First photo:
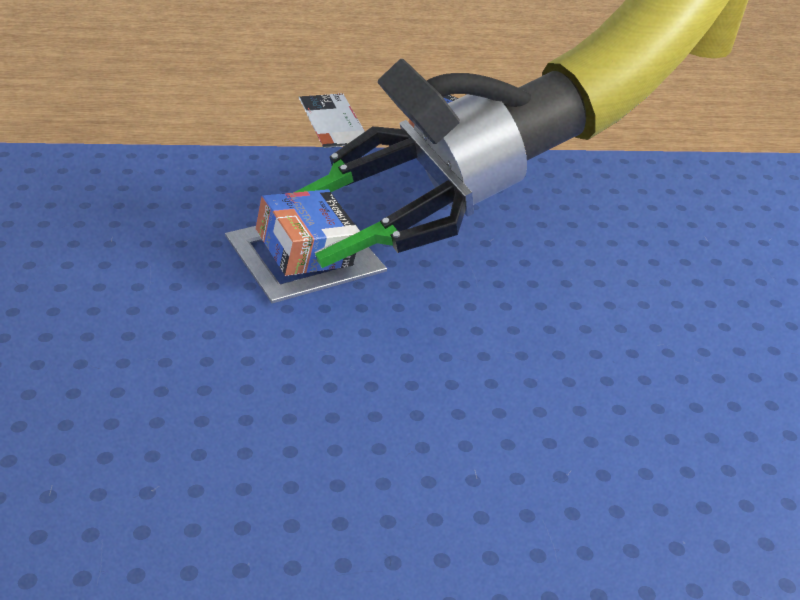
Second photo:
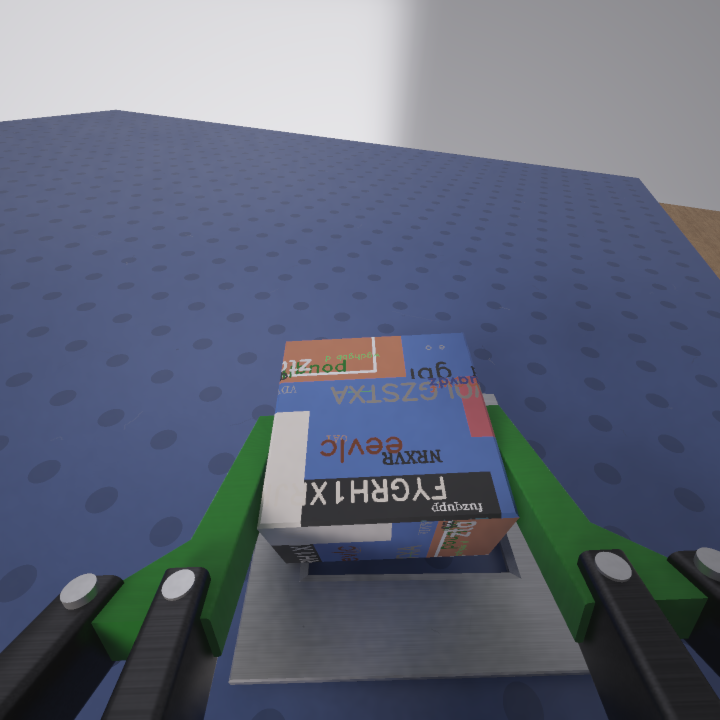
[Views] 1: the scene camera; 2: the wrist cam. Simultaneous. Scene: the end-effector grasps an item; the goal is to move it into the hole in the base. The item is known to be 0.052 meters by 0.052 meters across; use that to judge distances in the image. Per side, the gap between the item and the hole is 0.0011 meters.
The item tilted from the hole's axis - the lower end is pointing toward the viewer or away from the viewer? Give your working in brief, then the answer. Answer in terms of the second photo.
Lower end at (380, 465)
20 mm back along its center line: (380, 431)
If it were straight, that would be at (386, 422)
The difference has a component of 9.6 px toward the viewer
At about 2.91 px/mm, that's 9.6 / 2.91 = 3.3 mm
Its back end leans asin(3.3 / 20) = 9° that way, so its lower end points away from the viewer
Answer: Away

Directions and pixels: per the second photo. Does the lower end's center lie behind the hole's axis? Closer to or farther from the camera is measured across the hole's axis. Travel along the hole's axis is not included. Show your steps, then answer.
The second photo: lower end at (380, 465), hole at (400, 479)
The first photo: lower end at (303, 248), hole at (299, 251)
Let g be the gap along the axis, d the offset away from the second photo's camera, and s the offset to the right in the second photo
s ≈ -6.7 mm
In the second photo it looks 2.7 mm out along the axis: 0.54 g + 0.84 d + 0.04 s = 2.7
In the first photo it looks 2.6 mm out along the axis: 0.81 g - 0.12 d + 0.58 s = 2.6
Solving: g = 7.8 mm, d = -1.5 mm
Answer: No

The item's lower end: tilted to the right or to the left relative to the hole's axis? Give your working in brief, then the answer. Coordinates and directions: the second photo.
Lower end at (380, 465)
20 mm back along its center line: (380, 431)
If it were straight, that would be at (386, 422)
The difference has a component of 4.4 px to the left
At about 3.75 px/mm, that's 4.4 / 3.75 = 1.2 mm
Its back end leans asin(1.2 / 20) = 3° that way, so its lower end points to the right
Answer: Right

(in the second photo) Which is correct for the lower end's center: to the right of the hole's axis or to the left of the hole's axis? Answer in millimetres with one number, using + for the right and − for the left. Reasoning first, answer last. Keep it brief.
Lower end at (380, 465), hole at (400, 479)
Gap along the axis ≈ 7.8 mm
Pushed straight in, it lands at (378, 479)
Its miss has a component of 21.1 px to the left
Scale that way ≈ 3.16 px/mm
Offset = 21.1 / 3.16 = 6.7 mm
Answer: -6.7
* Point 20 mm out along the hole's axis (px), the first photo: (299, 228)
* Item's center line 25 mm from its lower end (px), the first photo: (310, 219)
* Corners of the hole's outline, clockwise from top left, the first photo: (249, 240), (317, 223), (350, 263), (280, 282)
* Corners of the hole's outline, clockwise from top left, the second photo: (320, 414), (463, 416), (511, 570), (307, 573)
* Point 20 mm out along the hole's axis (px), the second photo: (408, 440)
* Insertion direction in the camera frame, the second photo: [-0.05, 0.76, 0.64]
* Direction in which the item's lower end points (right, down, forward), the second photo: [0.04, 0.66, 0.75]
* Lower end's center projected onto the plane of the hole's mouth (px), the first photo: (303, 257)

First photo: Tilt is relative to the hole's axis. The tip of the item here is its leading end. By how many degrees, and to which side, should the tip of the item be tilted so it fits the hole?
10° to the right

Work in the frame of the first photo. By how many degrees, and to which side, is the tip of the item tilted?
10° to the left
